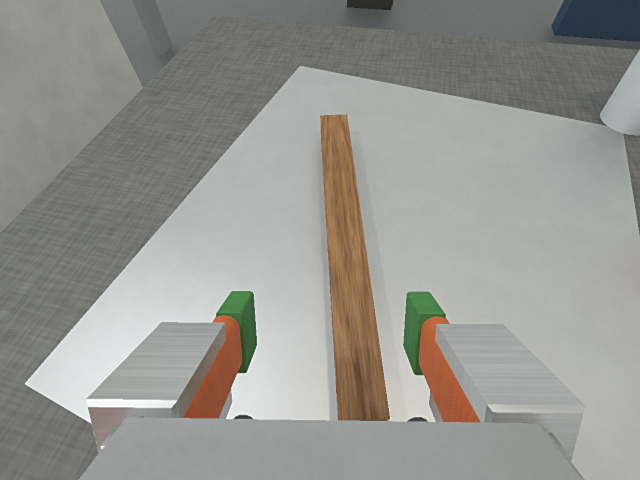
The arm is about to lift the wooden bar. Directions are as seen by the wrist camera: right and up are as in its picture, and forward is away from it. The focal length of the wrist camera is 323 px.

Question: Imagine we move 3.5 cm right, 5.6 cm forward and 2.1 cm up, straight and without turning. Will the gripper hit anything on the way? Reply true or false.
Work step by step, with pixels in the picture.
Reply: Path of the gripper's tip: (329, 319) to (386, 259)
Height above the table: 9.1 cm to 5.6 cm
Nothing is in the way.
Answer: false
